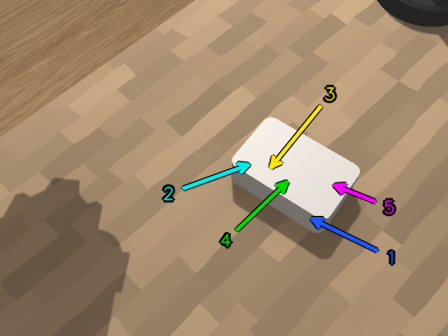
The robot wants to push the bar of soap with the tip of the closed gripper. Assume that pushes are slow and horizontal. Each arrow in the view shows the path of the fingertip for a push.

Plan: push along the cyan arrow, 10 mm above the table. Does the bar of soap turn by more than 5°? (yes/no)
yes
